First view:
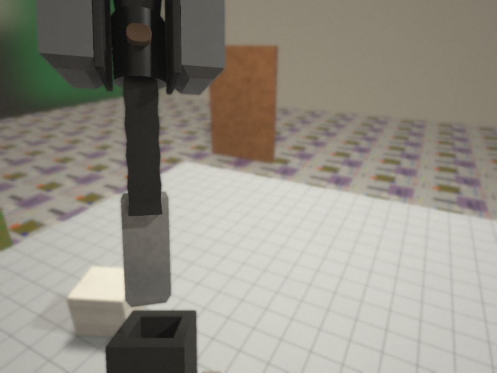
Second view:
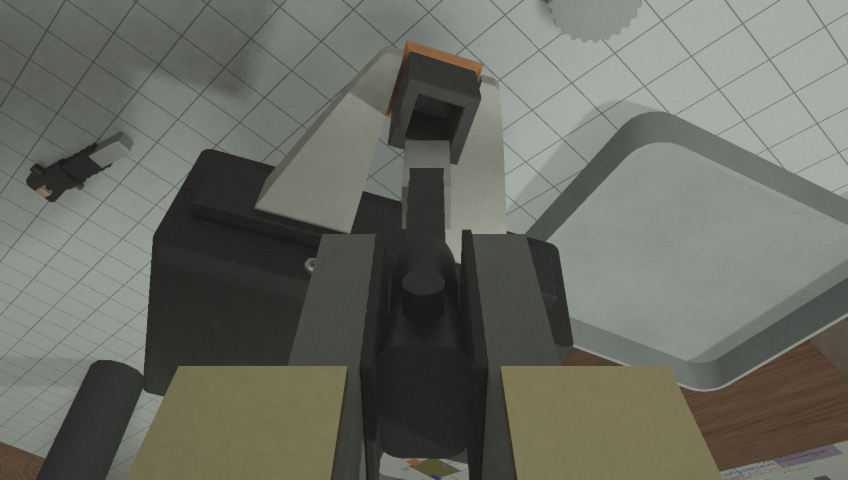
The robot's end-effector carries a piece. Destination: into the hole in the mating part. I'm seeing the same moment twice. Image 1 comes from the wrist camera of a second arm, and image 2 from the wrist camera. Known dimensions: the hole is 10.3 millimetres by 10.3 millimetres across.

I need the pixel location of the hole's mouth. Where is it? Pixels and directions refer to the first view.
(155, 325)
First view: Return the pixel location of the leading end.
(148, 297)
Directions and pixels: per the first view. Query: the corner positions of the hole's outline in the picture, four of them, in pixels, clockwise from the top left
(140, 315), (182, 315), (172, 337), (125, 337)
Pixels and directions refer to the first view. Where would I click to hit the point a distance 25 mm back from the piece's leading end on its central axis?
(144, 183)
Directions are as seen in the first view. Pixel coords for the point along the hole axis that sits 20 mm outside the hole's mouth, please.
(153, 241)
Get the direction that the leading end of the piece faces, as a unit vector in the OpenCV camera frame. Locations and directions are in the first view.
[0.00, 0.99, 0.12]
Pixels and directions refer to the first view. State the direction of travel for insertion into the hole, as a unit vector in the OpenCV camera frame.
[0.00, 1.00, 0.09]
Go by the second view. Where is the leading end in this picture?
(427, 156)
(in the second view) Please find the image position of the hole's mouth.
(433, 122)
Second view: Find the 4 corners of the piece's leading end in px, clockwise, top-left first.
(410, 140), (443, 141), (443, 171), (411, 170)
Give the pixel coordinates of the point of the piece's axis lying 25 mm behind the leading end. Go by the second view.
(426, 214)
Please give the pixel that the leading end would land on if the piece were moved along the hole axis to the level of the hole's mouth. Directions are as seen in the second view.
(427, 140)
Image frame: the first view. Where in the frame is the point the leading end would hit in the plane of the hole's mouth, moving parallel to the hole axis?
(149, 335)
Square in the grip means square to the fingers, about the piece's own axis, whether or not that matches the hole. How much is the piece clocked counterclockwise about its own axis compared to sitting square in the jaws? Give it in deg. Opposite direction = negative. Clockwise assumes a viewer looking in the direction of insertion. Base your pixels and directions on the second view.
0.0
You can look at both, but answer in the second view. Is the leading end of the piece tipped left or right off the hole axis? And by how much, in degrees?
0.5° right
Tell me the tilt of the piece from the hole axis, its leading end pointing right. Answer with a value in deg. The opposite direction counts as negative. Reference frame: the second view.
+0.5
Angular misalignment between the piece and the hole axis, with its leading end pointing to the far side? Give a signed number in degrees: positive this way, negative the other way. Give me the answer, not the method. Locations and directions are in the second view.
-1.7
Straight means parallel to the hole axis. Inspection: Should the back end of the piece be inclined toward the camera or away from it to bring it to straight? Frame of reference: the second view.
The back end should be inclined 1.7° toward the camera.
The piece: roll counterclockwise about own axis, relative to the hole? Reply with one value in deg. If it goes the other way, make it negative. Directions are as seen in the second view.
+17.3
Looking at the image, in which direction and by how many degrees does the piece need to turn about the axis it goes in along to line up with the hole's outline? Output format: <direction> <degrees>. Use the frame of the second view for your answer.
clockwise 17.3
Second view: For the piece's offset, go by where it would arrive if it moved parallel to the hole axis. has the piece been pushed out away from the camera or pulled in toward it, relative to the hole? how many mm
pushed out away from the camera, 4 mm
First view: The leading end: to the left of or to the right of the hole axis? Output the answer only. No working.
left
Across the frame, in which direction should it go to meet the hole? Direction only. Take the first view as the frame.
right
